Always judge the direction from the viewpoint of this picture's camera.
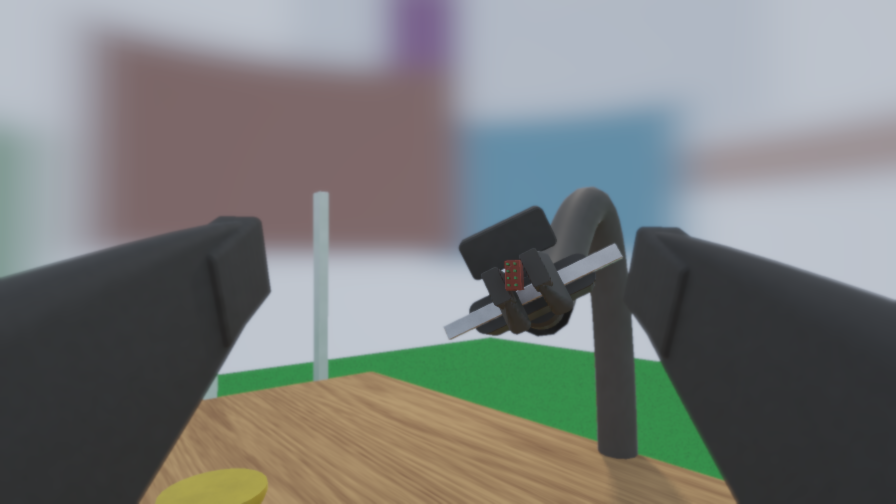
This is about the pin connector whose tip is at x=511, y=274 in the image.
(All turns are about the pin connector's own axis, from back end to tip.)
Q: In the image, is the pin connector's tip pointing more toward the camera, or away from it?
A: Toward
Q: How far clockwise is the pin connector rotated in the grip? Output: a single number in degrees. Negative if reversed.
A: 23
